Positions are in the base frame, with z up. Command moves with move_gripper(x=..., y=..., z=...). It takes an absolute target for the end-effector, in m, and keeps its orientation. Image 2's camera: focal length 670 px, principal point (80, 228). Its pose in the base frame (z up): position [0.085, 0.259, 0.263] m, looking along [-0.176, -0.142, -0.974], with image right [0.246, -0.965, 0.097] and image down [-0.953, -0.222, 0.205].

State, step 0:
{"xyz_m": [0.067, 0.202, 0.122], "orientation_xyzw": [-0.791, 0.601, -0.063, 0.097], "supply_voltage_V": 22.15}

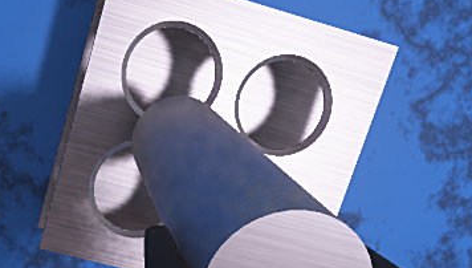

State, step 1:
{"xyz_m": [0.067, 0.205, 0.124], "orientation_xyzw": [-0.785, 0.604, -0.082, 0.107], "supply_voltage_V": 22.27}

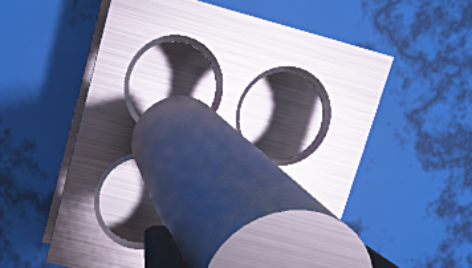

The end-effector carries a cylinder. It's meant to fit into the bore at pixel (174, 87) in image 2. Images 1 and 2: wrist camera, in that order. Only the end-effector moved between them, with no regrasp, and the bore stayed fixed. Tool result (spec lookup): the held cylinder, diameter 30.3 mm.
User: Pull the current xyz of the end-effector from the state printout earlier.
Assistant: [0.067, 0.205, 0.124]

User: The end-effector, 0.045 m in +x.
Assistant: move_gripper(x=0.112, y=0.205, z=0.124)

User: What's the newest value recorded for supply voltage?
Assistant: 22.27 V
